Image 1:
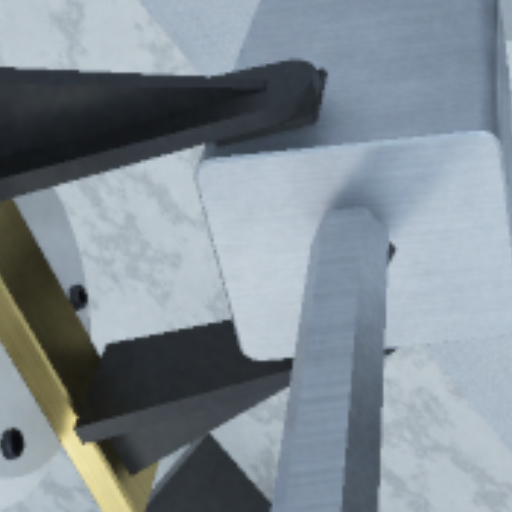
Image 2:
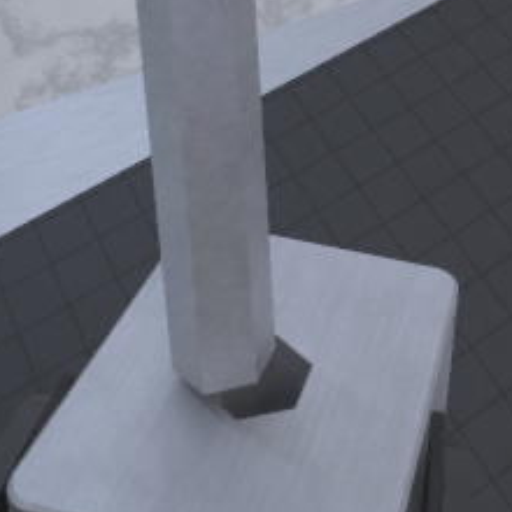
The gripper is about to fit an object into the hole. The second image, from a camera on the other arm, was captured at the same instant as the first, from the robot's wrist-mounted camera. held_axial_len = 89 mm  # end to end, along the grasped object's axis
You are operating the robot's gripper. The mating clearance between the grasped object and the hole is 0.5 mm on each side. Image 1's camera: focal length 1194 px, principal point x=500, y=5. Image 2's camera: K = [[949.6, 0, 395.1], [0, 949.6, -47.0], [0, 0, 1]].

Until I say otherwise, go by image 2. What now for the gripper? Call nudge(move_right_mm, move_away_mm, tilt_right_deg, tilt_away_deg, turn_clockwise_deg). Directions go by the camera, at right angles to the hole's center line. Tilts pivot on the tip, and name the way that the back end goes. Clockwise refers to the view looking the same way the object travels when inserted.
nudge(3.9, -1.6, 3, -5, 0)
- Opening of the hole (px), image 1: x=354, y=252
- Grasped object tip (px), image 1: x=350, y=237
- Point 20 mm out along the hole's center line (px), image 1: x=342, y=338
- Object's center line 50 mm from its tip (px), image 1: x=328, y=462
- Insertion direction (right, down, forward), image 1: [-0.02, -0.44, 0.90]
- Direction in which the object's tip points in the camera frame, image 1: [-0.07, -0.35, 0.93]
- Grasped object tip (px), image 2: x=224, y=357
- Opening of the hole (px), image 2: x=257, y=375
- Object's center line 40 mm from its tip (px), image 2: x=200, y=46
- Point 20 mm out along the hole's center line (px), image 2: x=258, y=237
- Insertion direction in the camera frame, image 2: [-0.06, 0.93, 0.37]
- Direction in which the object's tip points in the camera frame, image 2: [0.01, 0.96, 0.29]
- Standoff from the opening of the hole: 2 mm
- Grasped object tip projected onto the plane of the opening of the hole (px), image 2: x=224, y=367
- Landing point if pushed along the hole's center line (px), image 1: x=350, y=231
